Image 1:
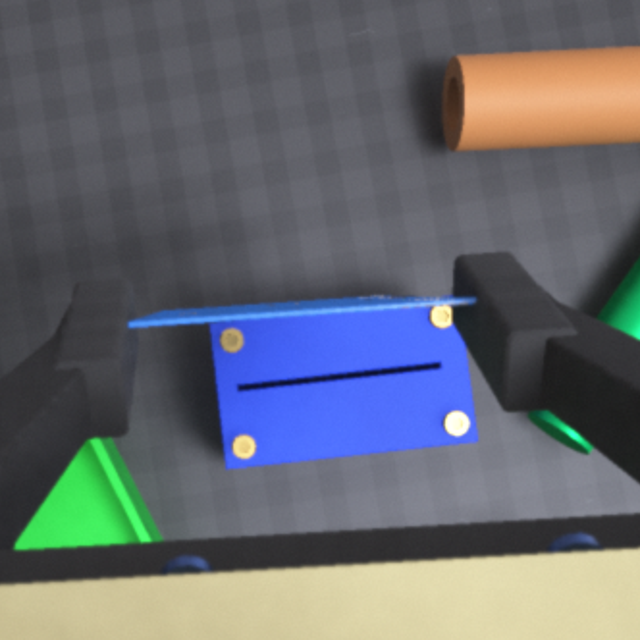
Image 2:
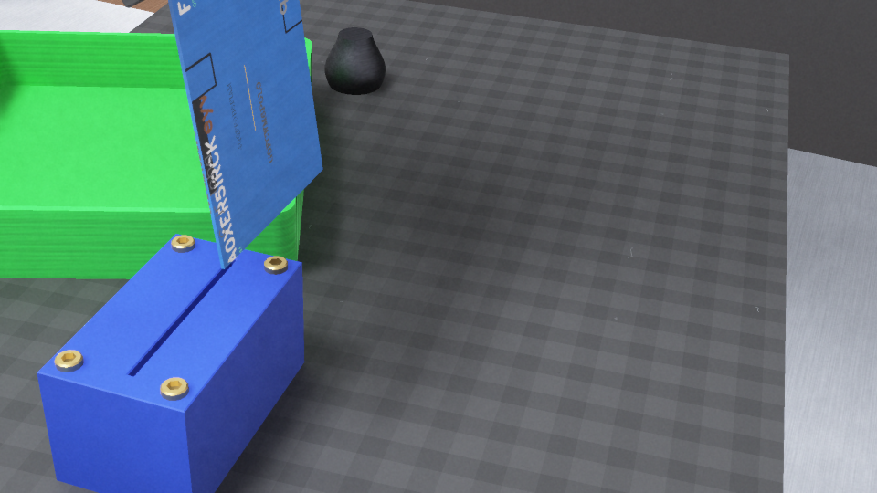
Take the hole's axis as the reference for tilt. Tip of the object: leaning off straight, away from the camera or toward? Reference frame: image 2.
Toward

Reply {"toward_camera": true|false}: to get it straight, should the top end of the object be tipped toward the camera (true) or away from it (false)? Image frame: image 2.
{"toward_camera": true}

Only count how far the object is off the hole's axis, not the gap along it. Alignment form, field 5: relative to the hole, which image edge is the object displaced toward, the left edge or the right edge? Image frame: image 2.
Right edge

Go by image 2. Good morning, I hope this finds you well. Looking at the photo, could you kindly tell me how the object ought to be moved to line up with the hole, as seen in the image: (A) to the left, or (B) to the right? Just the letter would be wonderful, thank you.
A

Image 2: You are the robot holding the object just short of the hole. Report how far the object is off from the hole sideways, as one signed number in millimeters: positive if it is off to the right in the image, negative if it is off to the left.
+24.5 mm

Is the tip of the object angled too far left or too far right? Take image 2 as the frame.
Too far right

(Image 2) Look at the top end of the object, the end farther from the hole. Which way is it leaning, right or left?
Left

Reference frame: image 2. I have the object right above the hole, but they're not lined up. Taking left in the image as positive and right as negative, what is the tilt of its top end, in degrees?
6.3°

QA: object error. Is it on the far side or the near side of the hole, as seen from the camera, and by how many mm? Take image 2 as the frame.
Far side, 5.8 mm

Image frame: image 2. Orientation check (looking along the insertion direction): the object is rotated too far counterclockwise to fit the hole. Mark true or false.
False

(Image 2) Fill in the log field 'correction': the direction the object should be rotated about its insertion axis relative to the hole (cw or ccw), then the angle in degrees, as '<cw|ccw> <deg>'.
ccw 2.7

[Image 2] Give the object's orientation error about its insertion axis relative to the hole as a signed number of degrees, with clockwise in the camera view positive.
2.7°
